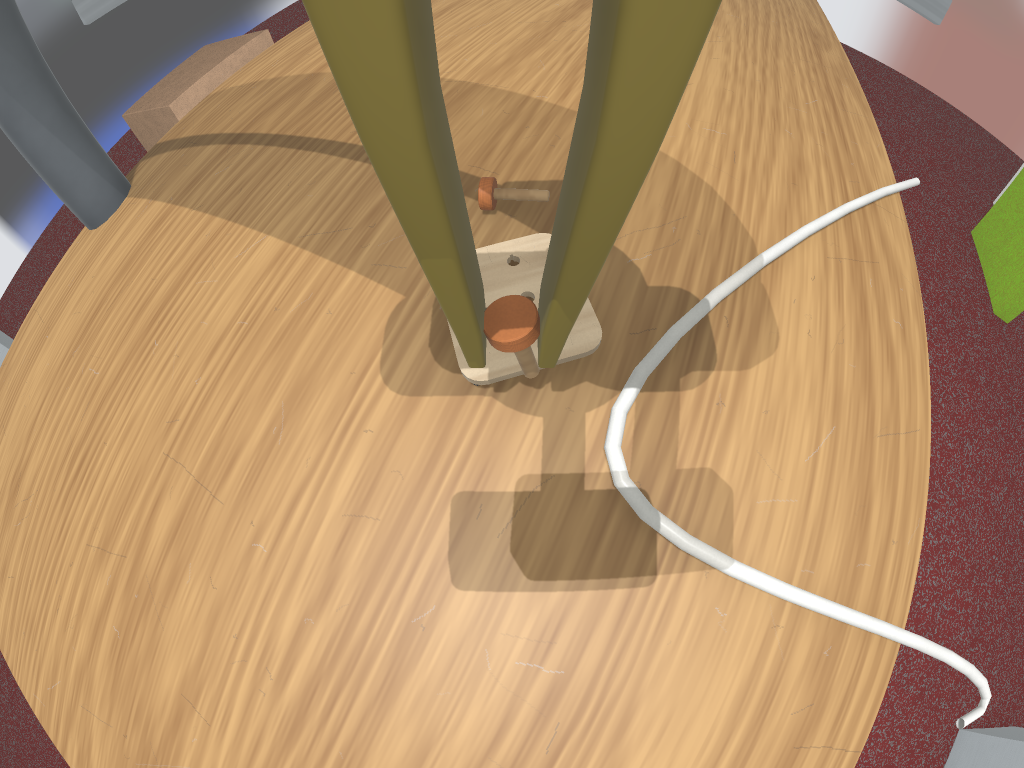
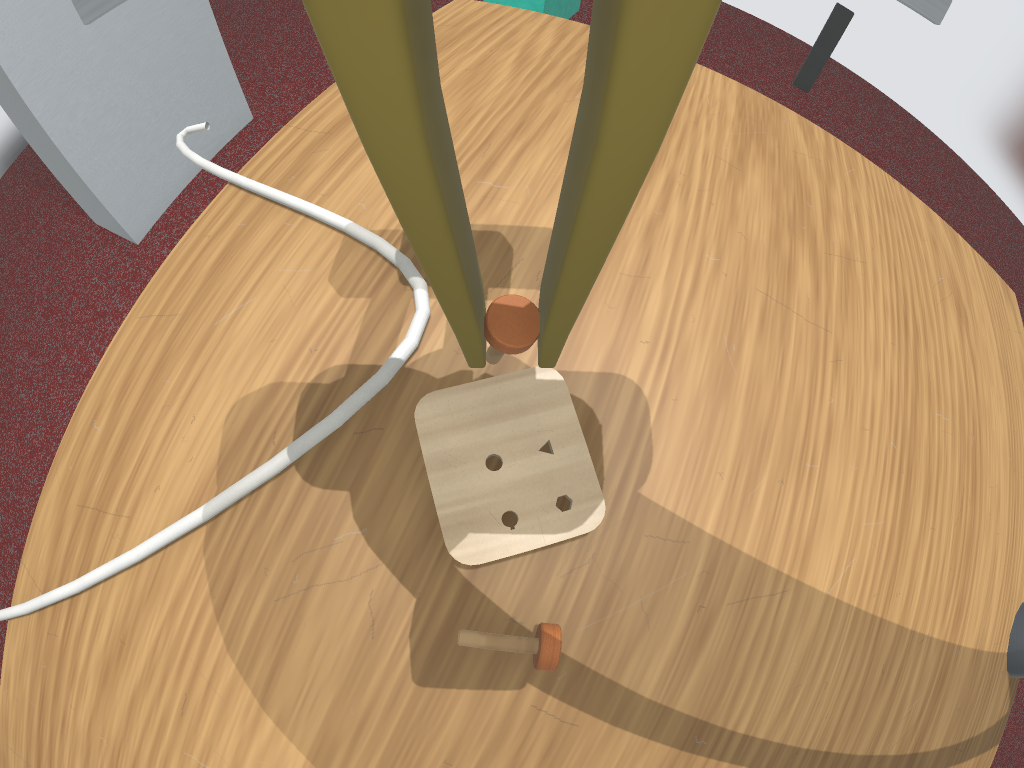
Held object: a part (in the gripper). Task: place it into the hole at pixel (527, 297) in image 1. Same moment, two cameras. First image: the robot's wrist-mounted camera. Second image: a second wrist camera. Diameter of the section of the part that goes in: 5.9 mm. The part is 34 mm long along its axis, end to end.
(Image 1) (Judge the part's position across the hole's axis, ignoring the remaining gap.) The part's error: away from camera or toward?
Toward the camera.
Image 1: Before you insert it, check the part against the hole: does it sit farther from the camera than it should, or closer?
Closer
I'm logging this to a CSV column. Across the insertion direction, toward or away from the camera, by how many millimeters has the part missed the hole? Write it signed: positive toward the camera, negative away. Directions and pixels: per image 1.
37.5
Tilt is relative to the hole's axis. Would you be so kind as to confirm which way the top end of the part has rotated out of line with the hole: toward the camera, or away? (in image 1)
Away
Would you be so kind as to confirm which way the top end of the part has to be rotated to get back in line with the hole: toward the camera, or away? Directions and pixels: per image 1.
Toward
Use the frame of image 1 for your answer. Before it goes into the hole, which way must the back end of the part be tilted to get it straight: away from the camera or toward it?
The back end must be tilted 5° toward the camera.
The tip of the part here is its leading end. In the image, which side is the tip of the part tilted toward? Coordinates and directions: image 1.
Right
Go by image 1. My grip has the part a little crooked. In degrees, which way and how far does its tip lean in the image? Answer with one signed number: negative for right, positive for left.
-10°
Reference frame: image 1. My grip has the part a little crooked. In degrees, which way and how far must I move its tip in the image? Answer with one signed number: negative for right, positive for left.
10°
